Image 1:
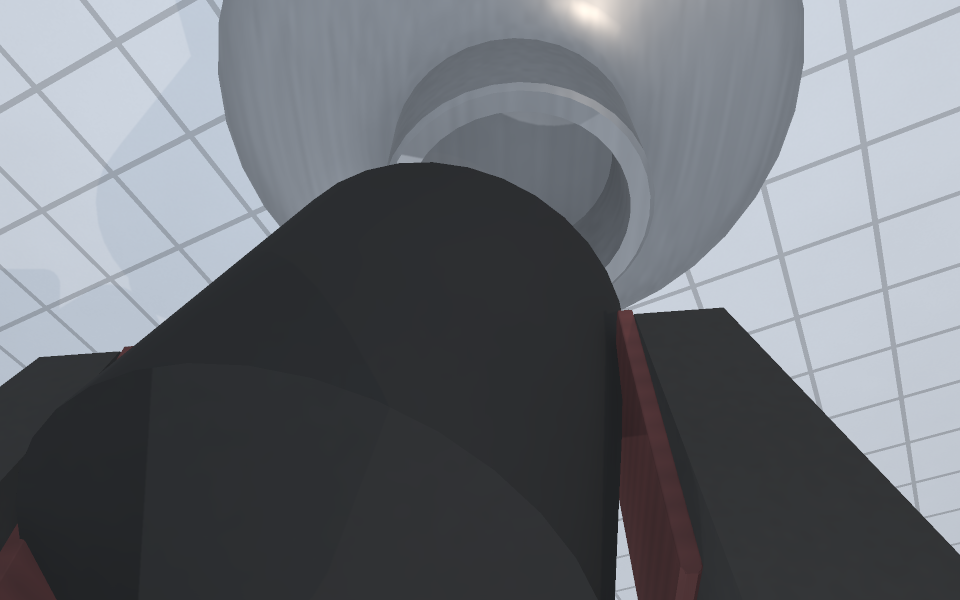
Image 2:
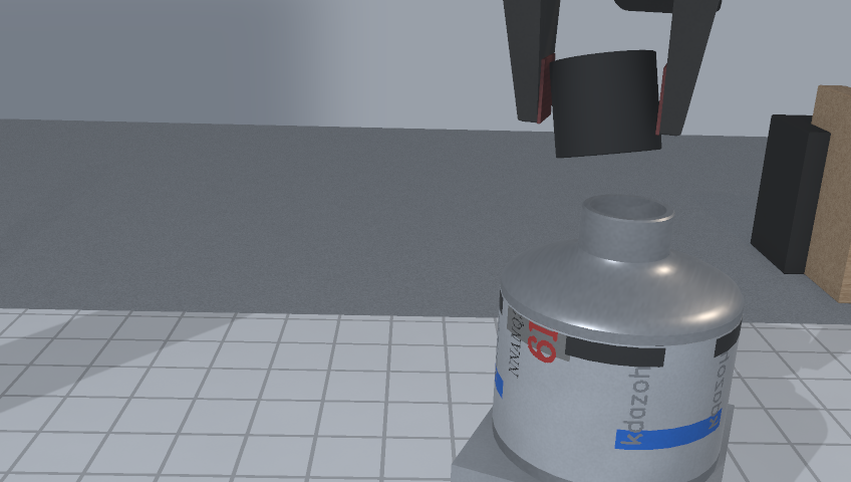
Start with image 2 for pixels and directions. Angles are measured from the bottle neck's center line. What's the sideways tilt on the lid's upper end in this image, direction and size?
Left, 9.6°
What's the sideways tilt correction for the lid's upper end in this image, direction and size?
Right, 9.6°
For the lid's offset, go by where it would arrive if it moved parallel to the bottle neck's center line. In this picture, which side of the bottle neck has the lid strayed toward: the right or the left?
It has strayed toward the left.
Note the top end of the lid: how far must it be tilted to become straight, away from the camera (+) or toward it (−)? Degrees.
-12.1°
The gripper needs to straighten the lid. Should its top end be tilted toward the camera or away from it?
toward
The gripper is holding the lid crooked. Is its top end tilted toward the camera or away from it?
away
